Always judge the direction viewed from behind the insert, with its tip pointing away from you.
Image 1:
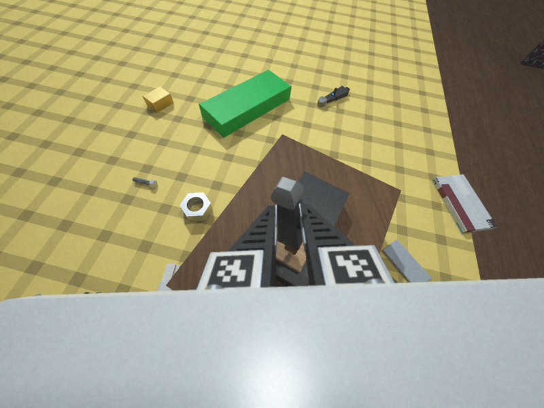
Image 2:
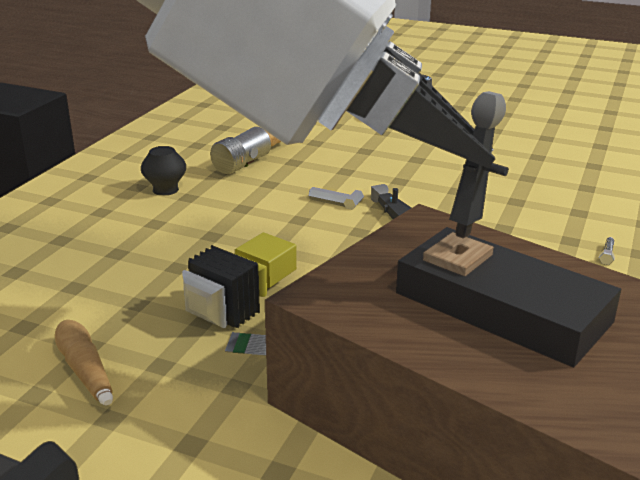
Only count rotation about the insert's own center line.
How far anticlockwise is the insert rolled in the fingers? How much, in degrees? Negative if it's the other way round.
-28

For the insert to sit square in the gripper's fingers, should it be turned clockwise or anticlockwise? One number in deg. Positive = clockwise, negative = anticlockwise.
-28
